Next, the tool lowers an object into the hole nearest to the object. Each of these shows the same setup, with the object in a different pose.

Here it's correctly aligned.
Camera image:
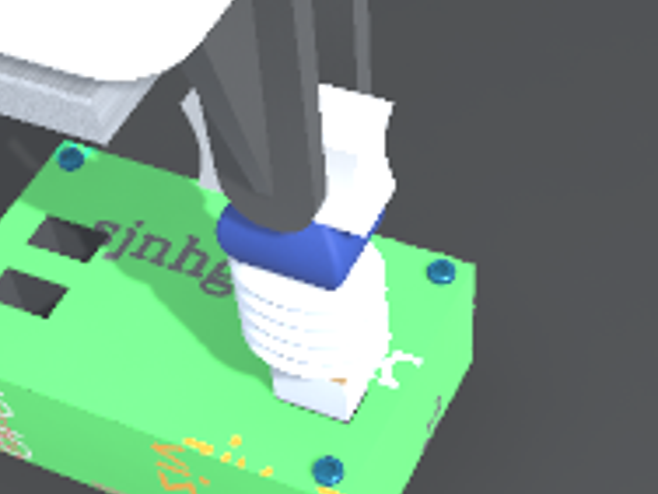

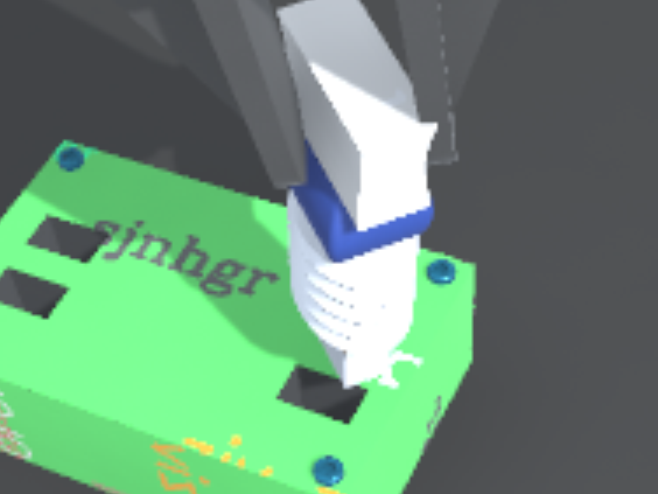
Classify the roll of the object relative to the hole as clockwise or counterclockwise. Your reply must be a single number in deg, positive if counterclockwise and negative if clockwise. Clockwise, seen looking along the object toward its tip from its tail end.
-40.5
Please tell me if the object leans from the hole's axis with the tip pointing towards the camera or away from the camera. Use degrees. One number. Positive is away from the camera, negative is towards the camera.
5.4
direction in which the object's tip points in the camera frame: [0.01, 0.43, 0.90]

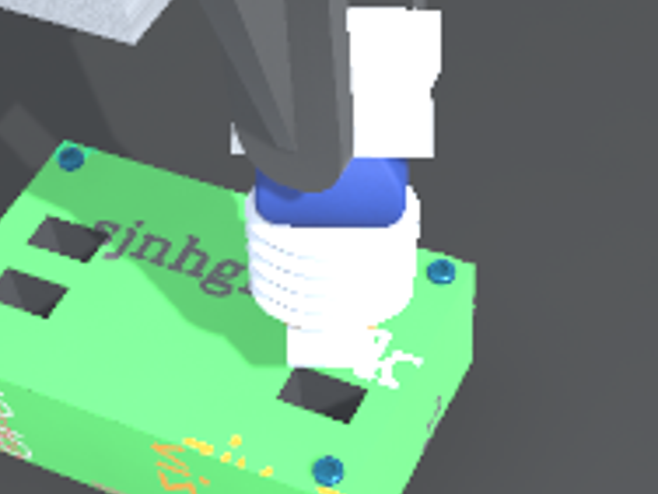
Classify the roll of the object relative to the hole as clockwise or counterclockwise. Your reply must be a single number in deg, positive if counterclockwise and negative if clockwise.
23.7
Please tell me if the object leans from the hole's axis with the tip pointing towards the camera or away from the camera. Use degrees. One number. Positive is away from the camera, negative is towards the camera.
2.8
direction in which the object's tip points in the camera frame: [0.00, 0.47, 0.88]

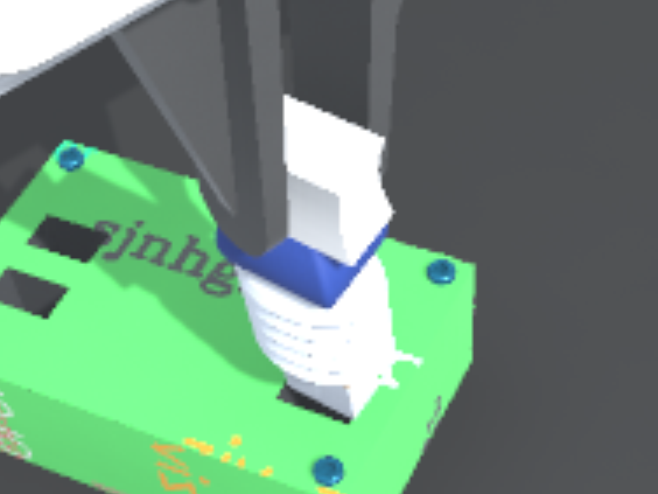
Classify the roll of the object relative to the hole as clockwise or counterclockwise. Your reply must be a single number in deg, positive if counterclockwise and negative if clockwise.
-9.0
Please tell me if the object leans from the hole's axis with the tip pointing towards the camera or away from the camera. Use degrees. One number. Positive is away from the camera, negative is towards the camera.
5.2
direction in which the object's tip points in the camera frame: [0.12, 0.42, 0.90]

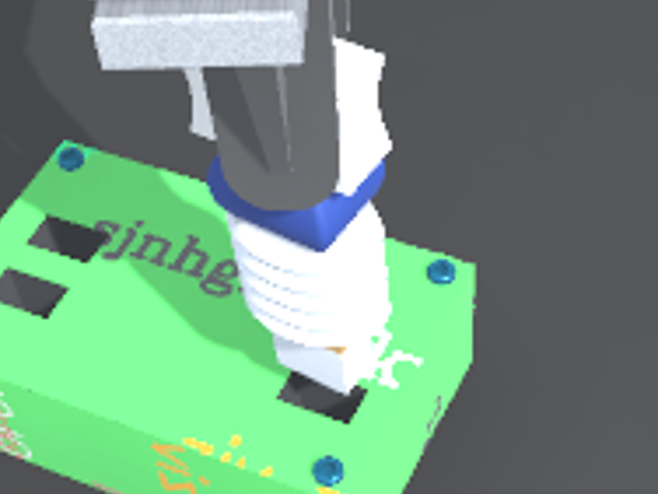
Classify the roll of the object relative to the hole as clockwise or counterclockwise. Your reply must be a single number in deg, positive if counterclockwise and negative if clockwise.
-8.4
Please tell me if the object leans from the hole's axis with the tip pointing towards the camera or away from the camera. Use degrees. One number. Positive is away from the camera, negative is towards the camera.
-0.4
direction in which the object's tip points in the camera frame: [0.11, 0.51, 0.85]

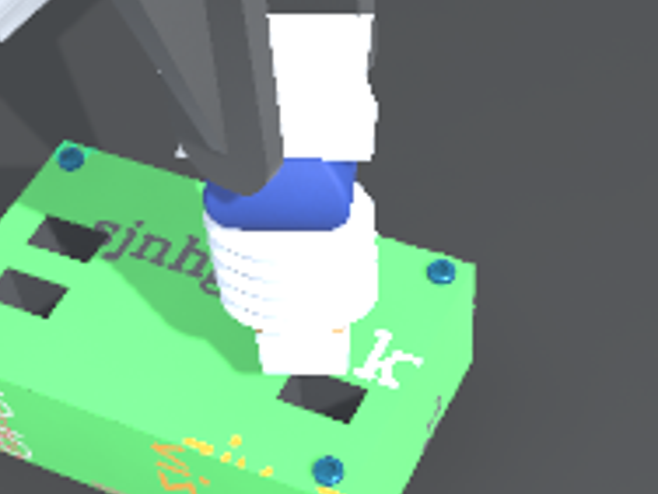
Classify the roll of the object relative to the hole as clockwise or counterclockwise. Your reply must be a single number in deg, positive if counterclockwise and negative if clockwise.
20.7
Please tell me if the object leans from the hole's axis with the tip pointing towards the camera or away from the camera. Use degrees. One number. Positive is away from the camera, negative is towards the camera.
0.0
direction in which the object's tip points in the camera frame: [0.08, 0.51, 0.86]

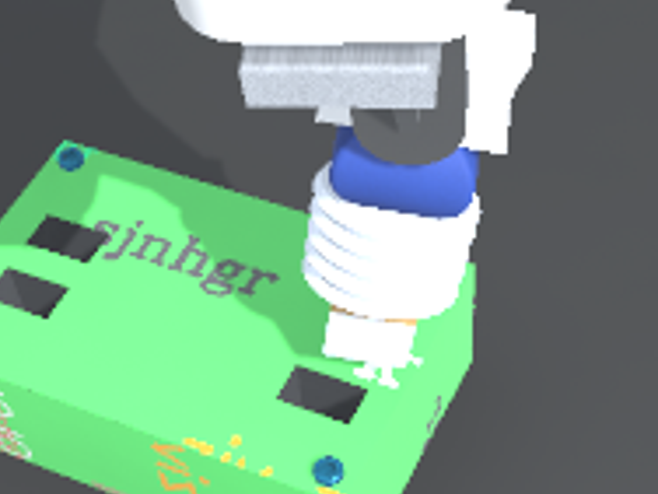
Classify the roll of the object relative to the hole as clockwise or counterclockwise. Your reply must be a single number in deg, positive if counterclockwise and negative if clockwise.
18.2
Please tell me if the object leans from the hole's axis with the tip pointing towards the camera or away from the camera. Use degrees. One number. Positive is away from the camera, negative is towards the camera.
-1.2
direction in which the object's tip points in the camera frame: [-0.11, 0.53, 0.84]

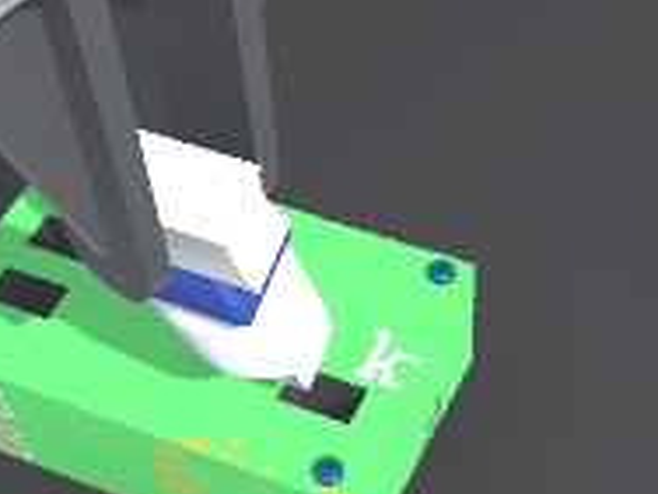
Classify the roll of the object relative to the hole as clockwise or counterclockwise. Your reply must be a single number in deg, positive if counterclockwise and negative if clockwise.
-0.6
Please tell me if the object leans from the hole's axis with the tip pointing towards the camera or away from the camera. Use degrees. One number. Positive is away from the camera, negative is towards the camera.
17.0
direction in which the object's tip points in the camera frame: [0.23, 0.21, 0.95]
